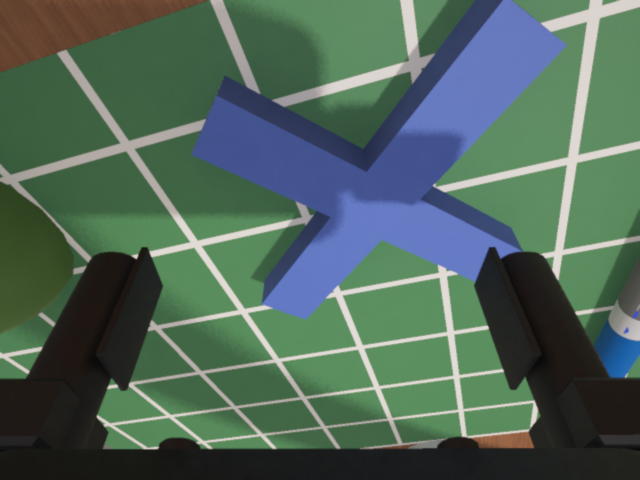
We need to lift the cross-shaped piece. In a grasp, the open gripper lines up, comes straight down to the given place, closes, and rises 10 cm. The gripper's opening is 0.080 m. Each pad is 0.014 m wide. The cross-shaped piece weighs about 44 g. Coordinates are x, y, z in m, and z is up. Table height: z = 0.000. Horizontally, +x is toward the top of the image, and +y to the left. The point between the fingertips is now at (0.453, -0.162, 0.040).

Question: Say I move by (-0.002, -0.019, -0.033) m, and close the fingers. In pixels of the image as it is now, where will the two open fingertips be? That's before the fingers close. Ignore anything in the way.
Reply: (248, 192) and (509, 192)

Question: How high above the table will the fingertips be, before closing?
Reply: 0.007 m

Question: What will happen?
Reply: It's held firmly, and lifts cleanly.
